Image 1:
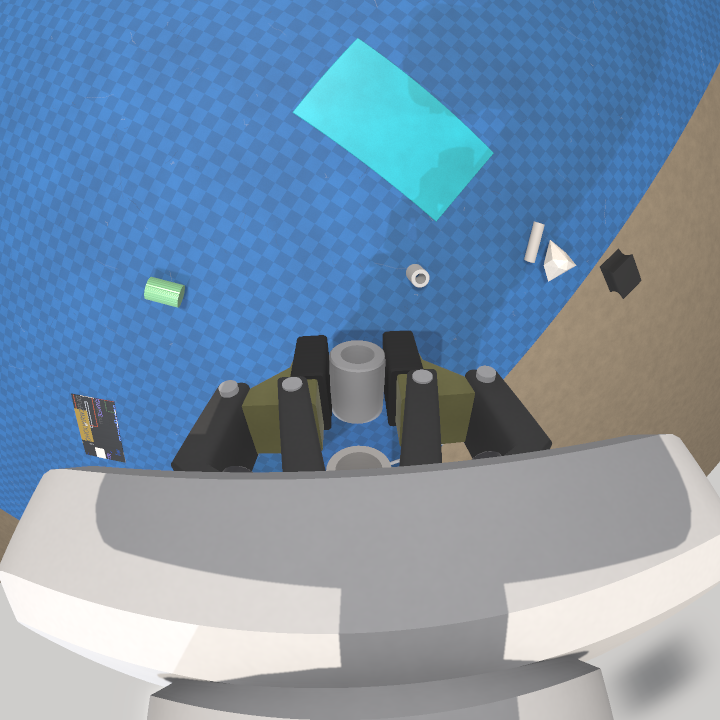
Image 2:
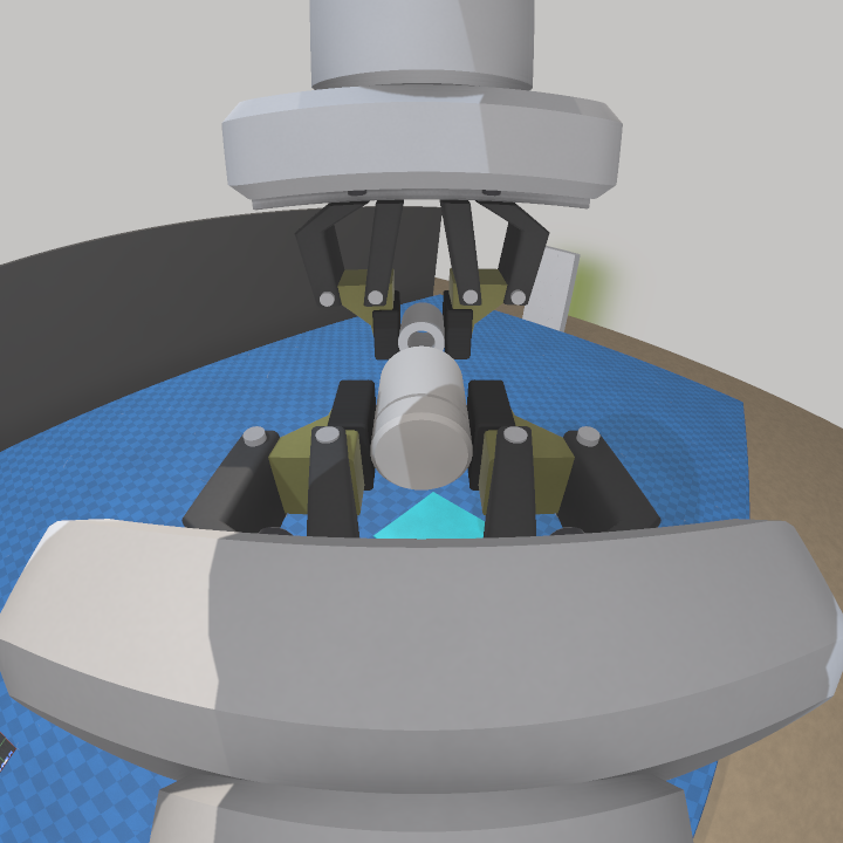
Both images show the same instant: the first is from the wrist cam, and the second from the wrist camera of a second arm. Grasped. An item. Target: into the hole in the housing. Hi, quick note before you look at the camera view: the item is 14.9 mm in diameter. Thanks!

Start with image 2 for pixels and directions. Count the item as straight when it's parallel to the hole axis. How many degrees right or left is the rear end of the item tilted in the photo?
2° right.
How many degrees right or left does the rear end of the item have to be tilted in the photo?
2° left.
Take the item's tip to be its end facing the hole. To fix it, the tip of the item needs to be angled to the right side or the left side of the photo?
It needs to be angled to the right side.
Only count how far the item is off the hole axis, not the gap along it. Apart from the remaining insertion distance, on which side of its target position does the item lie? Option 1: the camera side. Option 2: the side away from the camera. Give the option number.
2
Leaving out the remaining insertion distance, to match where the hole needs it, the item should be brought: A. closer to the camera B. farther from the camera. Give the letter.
A
